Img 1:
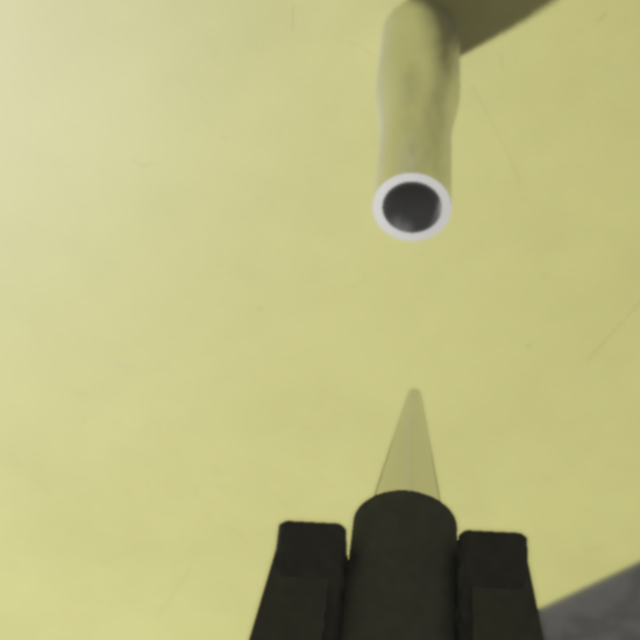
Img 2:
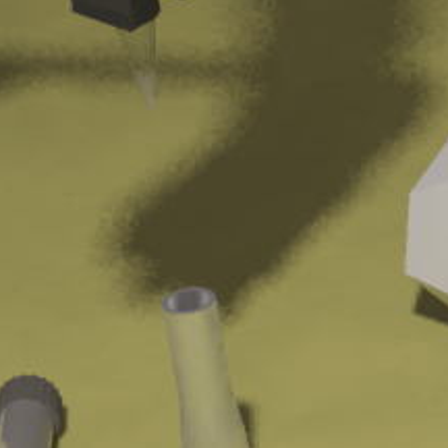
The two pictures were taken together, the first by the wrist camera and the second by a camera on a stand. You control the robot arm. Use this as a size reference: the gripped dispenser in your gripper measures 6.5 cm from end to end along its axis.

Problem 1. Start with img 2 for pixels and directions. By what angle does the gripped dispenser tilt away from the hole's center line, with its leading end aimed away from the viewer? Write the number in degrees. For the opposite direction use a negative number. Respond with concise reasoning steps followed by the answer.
Leading end at (152, 110)
20 mm back along its center line: (137, 35)
If it were straight, that would be at (138, 35)
The difference has a component of 0.6 px toward the viewer
At about 1.41 px/mm, that's 0.6 / 1.41 = 0.4 mm
Its back end leans asin(0.4 / 20) = 1° that way, so its leading end points away from the viewer
Answer: 1

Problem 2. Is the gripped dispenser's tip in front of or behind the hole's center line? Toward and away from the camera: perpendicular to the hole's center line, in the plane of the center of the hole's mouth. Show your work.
Img 2: leading end at (152, 110), hole at (188, 300)
Img 1: leading end at (414, 393), hole at (412, 207)
Let g be the gap along the axis, d the offset away from img 2's camera, and s the offset to the right in img 2
s ≈ -0.2 mm
In img 2 it looks 48.8 mm out along the axis: 0.88 g + 0.47 d = 48.8
In img 1 it looks 27.0 mm out along the axis: 0.53 g - 0.54 d + 0.66 s = 27.0
Solving: g = 54.0 mm, d = 2.7 mm
Answer: behind

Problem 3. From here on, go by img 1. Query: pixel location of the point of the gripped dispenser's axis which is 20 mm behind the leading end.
(407, 493)

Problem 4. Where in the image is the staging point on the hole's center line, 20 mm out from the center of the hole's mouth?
(408, 269)

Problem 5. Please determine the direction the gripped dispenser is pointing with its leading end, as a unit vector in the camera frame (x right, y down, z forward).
[0.09, -0.65, 0.76]

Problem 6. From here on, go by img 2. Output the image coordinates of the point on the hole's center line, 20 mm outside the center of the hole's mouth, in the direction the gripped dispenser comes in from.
(176, 234)

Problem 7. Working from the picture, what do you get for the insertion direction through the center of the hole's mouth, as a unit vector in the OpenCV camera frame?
[0.09, 0.83, 0.56]

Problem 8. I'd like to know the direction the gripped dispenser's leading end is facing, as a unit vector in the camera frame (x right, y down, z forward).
[0.09, 0.81, 0.57]

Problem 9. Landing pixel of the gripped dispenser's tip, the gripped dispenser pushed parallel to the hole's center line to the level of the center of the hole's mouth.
(186, 296)

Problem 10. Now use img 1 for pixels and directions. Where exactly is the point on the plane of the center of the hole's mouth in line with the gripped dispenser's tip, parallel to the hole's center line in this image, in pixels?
(421, 200)
